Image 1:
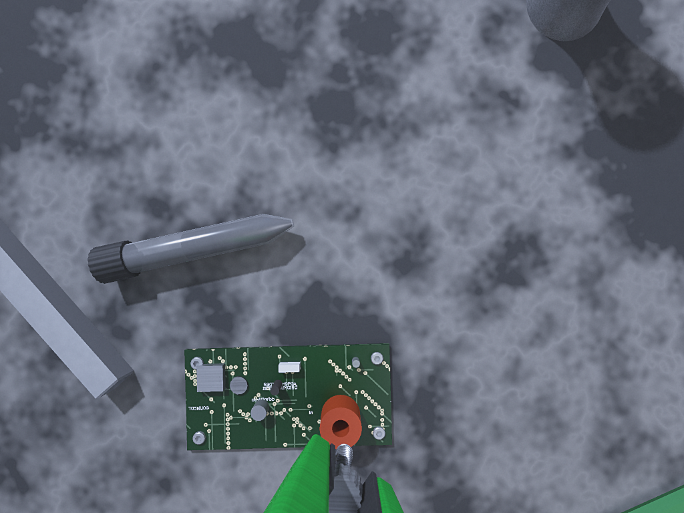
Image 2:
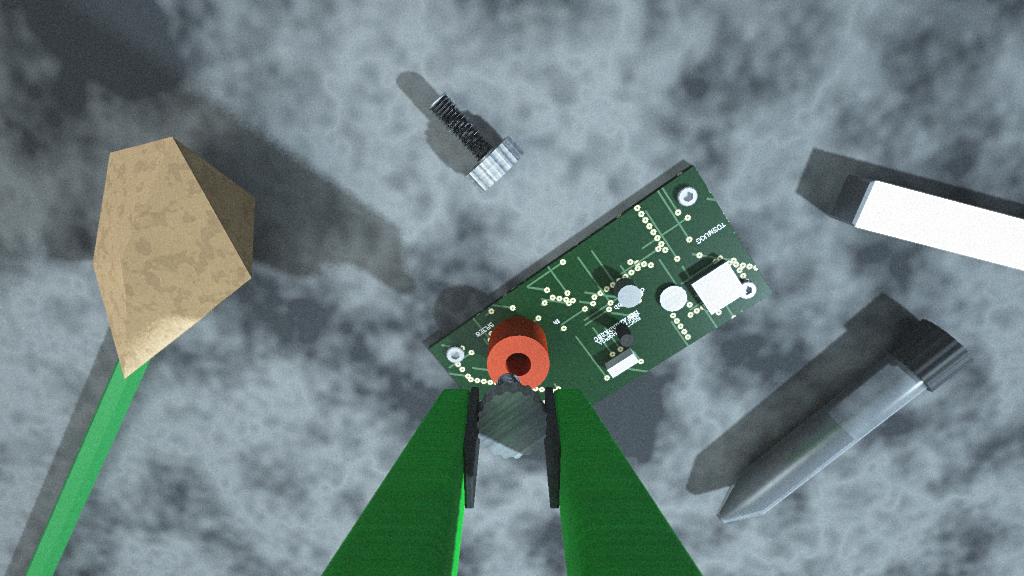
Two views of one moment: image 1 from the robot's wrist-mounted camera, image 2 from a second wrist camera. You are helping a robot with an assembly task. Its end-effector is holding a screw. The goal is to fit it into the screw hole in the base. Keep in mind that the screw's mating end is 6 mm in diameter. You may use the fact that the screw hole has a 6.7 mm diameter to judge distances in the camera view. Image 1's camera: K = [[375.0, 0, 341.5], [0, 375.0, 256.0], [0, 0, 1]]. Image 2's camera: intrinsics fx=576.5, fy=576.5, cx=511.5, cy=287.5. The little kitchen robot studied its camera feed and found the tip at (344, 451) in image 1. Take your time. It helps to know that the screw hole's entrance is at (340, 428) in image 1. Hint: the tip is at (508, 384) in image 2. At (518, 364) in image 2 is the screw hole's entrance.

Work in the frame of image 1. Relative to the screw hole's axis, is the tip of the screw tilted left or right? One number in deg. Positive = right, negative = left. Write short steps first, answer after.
Tip at (344, 451)
20 mm back along its center line: (338, 491)
If it were straight, that would be at (345, 486)
The difference has a component of 6.9 px left
At about 3.34 px/mm, that's 6.9 / 3.34 = 2.1 mm
Its tail end leans asin(2.1 / 20) = 6° that way, so its tip points right
Answer: +6
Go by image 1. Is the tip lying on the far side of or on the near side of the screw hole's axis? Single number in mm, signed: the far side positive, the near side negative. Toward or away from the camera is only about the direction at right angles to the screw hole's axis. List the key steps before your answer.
Image 1: tip at (344, 451), screw hole at (340, 428)
Image 2: tip at (508, 384), screw hole at (518, 364)
Let g be the gap along the axis, d the offset away from image 1's camera, and s the offset to the right in image 1
s ≈ 1.4 mm
In image 1 it looks 7.4 mm out along the axis: 0.42 g + 0.91 d - 0.01 s = 7.4
In image 2 it looks 4.6 mm out along the axis: 0.44 g - 0.75 d + 0.49 s = 4.6
Solving: g = 12.8 mm, d = 2.3 mm
Answer: +2.3
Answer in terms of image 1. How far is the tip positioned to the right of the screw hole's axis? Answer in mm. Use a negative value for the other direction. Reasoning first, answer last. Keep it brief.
Tip at (344, 451), screw hole at (340, 428)
Gap along the axis ≈ 12.8 mm
Pushed straight in, it lands at (344, 434)
Its miss has a component of 3.7 px right
Scale that way ≈ 2.59 px/mm
Offset = 3.7 / 2.59 = 1.4 mm
Answer: +1.4
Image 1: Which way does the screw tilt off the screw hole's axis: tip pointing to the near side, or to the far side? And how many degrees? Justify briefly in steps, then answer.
Tip at (344, 451)
20 mm back along its center line: (338, 491)
If it were straight, that would be at (345, 486)
The difference has a component of 5.2 px to the far side
At about 3.34 px/mm, that's 5.2 / 3.34 = 1.6 mm
Its tail end leans asin(1.6 / 20) = 5° that way, so its tip points to the near side
Answer: 5° to the near side
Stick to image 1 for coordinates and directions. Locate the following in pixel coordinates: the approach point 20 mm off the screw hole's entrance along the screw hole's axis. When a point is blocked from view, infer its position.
(340, 456)
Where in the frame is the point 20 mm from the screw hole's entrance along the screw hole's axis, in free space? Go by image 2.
(519, 403)
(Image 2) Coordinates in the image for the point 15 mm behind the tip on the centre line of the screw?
(510, 409)
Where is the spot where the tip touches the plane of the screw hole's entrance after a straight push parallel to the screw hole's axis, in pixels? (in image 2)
(508, 360)
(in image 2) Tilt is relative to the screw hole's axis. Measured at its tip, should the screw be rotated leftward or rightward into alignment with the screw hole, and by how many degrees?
Rightward, 2°
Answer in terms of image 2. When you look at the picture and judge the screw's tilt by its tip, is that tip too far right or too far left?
The tip is too far left.
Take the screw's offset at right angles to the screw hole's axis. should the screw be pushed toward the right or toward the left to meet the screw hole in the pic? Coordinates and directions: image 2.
toward the right
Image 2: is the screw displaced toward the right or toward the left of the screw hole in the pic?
toward the left
